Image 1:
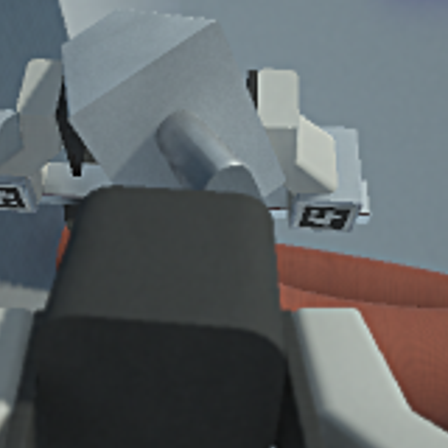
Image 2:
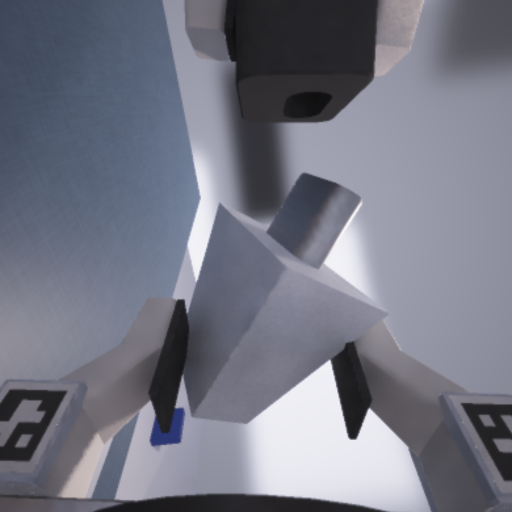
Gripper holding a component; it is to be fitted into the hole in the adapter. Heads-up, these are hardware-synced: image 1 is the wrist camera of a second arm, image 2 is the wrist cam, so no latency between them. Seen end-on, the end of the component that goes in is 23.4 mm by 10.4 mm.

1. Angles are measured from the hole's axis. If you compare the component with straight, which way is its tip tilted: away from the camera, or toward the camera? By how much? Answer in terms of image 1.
Away from the camera, 2 degrees
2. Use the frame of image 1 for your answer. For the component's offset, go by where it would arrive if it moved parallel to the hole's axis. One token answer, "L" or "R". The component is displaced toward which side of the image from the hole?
R
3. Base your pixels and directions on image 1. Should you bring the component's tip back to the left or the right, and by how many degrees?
The left, 29°
